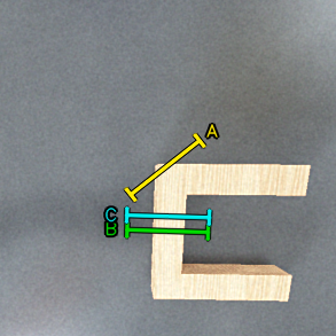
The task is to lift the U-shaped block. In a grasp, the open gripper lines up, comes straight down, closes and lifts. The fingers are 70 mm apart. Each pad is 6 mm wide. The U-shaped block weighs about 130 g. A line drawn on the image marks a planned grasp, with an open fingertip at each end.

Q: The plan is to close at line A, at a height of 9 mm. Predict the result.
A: It slips out as the fingers close.
